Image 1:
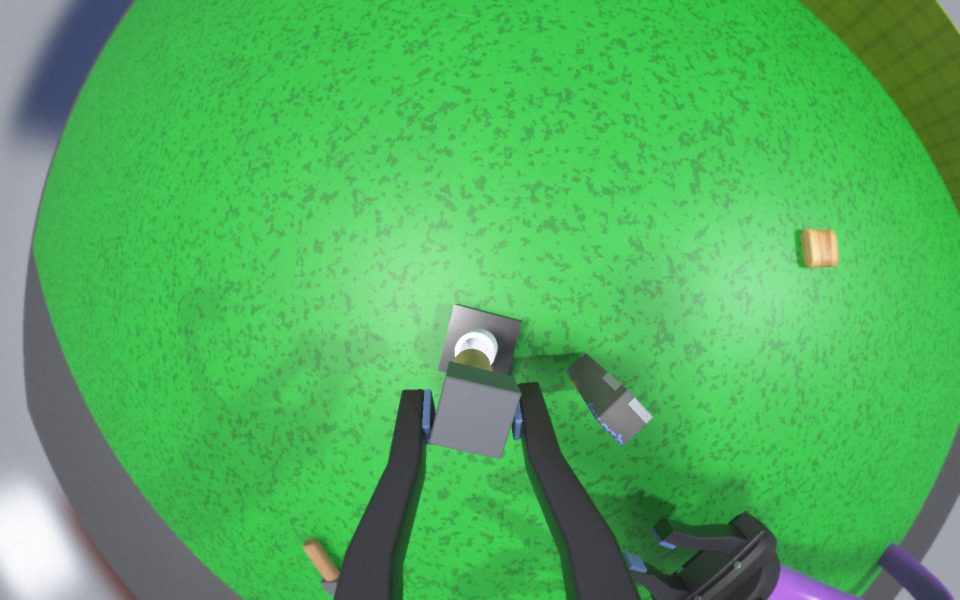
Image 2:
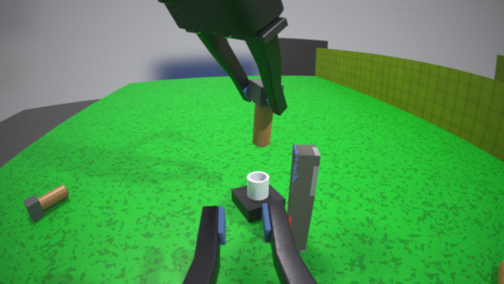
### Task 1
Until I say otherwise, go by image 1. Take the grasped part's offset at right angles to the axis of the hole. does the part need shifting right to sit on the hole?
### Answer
no

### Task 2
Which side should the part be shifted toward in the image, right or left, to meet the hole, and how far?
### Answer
Left, 3 mm

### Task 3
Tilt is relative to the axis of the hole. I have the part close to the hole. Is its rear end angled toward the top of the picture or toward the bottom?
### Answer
Bottom

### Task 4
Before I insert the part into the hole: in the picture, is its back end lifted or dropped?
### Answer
Dropped

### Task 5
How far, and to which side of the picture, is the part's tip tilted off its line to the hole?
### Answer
8° to the left

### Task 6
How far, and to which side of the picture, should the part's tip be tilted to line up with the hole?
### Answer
8° to the right

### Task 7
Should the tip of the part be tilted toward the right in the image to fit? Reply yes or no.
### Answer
yes
